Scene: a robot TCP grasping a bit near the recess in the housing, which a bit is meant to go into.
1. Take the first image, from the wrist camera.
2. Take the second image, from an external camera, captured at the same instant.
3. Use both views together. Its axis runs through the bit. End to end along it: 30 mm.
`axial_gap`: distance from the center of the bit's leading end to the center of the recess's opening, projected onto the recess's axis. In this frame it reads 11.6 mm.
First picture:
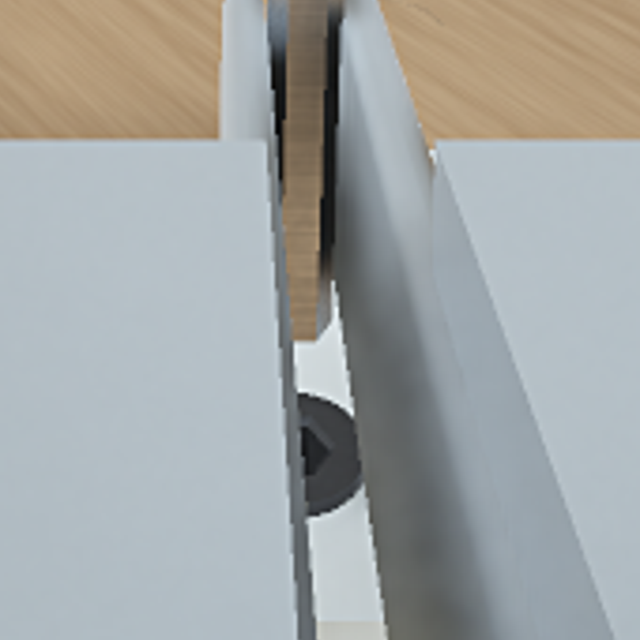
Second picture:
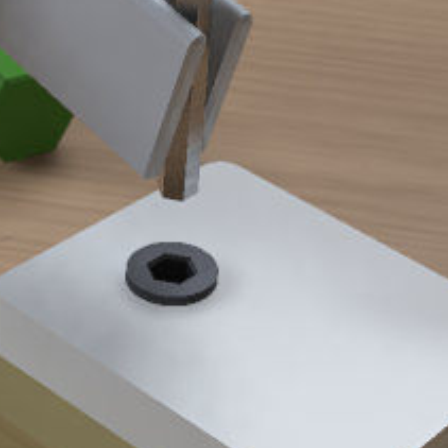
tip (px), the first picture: (296, 324)
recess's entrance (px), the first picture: (291, 445)
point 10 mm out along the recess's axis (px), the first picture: (293, 341)
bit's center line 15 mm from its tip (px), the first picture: (301, 154)
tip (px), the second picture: (177, 191)
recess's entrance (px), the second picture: (172, 268)
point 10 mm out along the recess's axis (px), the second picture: (177, 201)
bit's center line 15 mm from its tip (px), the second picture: (184, 86)
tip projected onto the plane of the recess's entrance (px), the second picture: (171, 269)
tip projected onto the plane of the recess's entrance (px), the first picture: (293, 445)
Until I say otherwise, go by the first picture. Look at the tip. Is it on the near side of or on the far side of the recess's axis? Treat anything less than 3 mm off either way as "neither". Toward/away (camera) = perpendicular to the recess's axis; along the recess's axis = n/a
neither
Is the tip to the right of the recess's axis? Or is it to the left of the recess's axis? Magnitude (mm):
0.2 mm right
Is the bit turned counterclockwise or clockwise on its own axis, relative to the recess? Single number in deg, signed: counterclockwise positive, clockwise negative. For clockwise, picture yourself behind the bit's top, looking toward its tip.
0
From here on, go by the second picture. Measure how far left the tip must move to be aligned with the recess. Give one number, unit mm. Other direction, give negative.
-0.1
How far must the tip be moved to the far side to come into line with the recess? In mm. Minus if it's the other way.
0.1
